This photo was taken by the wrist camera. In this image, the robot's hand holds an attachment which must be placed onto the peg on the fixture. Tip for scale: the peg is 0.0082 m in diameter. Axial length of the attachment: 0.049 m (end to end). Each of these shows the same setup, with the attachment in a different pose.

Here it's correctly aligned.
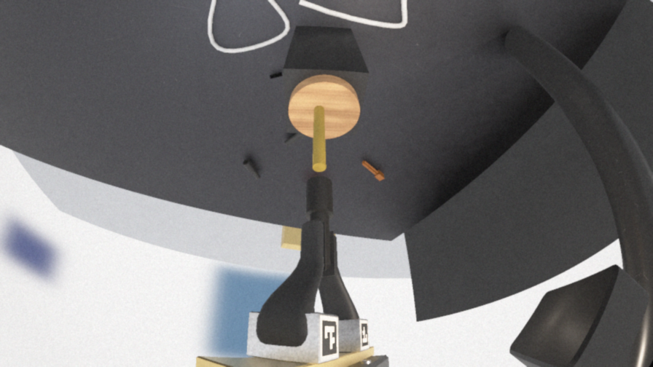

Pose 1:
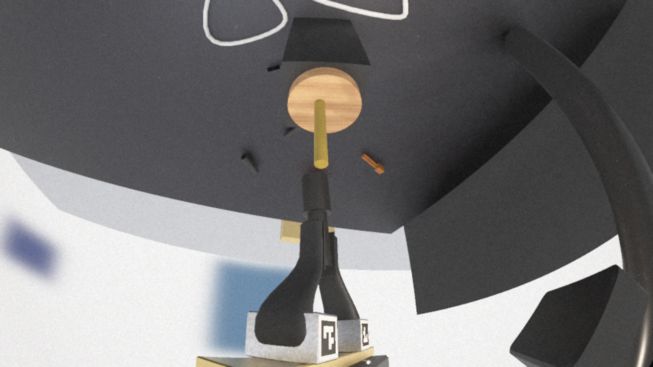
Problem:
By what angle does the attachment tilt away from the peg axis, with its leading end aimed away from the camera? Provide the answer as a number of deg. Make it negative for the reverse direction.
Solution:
-6

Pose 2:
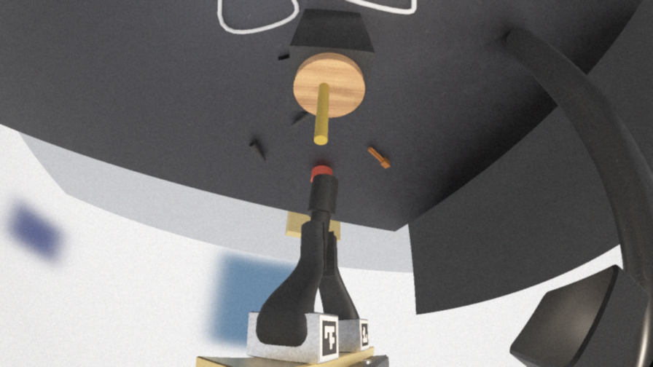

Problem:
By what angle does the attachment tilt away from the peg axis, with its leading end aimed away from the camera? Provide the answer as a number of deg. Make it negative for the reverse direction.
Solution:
-4
